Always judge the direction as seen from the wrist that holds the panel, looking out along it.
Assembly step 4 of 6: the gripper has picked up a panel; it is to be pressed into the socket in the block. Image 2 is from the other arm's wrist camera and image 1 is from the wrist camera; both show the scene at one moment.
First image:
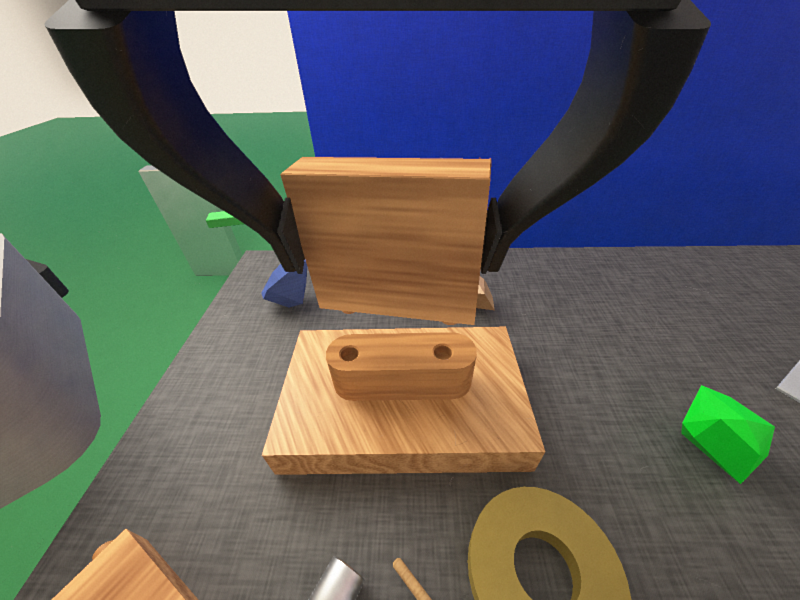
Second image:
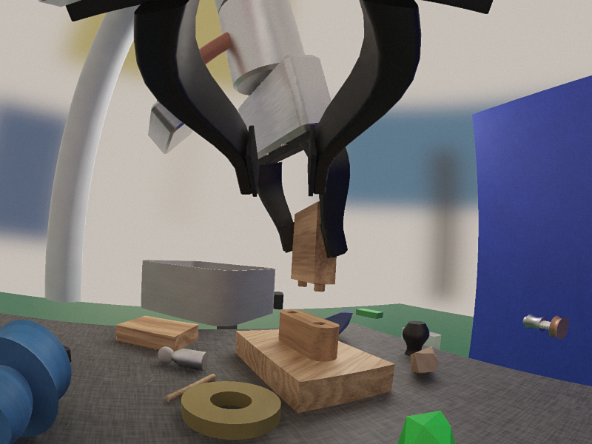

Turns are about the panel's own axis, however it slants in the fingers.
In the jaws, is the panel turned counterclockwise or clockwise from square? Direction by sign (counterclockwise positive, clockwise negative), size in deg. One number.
-12.5
